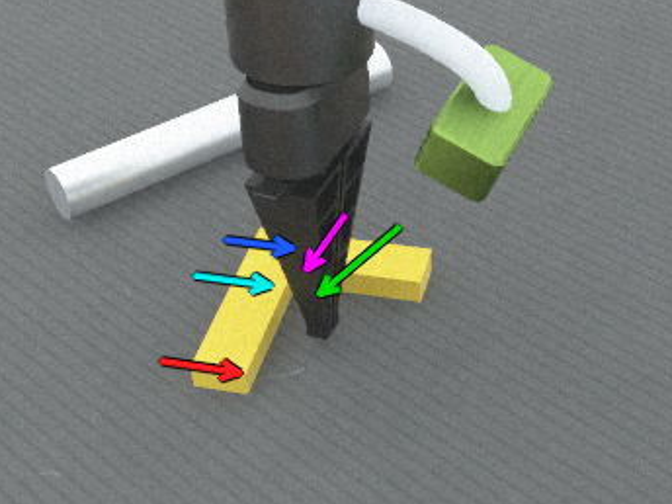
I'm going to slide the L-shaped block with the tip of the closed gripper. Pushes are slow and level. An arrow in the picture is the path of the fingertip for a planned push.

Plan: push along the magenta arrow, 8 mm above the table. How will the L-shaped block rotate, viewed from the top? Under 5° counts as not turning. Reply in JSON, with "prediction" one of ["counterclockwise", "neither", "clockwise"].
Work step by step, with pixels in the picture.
The push goes from (344, 216) to (306, 269).
In the picture, it goes mostly down.
The center of mass is at (296, 291).
The push's line passes through the center of mass.
Pushing down, through the center of mass, slides it with almost no turn.
Answer: {"prediction": "neither"}
